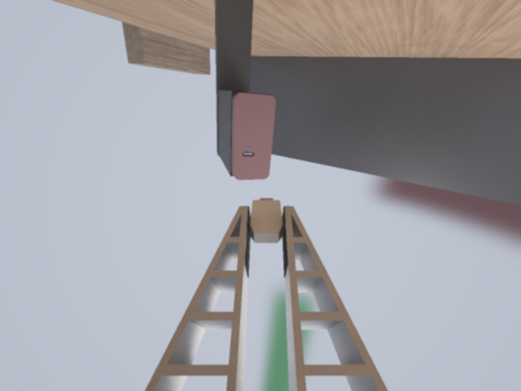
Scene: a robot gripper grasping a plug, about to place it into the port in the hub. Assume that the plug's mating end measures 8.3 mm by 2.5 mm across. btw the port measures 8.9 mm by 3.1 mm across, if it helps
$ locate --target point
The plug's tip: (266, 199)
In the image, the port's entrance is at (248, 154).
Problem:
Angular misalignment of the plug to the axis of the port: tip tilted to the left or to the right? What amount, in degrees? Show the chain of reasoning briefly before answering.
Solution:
Tip at (266, 199)
30 mm back along its center line: (266, 228)
If it were straight, that would be at (287, 227)
The difference has a component of 19.8 px to the left
At about 2.12 px/mm, that's 19.8 / 2.12 = 9.3 mm
Its back end leans asin(9.3 / 30) = 18° that way, so its tip points to the right
=> Right, 18 degrees
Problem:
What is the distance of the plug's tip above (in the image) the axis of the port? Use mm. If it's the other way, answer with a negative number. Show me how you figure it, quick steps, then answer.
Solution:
Tip at (266, 199), port at (248, 154)
Gap along the axis ≈ 46.1 mm
Pushed straight in, it lands at (246, 173)
Its miss has a component of 19.4 px toward the bottom of the picture
Scale that way ≈ 1.35 px/mm
Offset = 19.4 / 1.35 = 14.4 mm
=> -14.4
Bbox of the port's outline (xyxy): [242, 152, 254, 156]
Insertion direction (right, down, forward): [-0.31, -0.43, 0.85]
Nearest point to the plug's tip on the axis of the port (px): (269, 175)
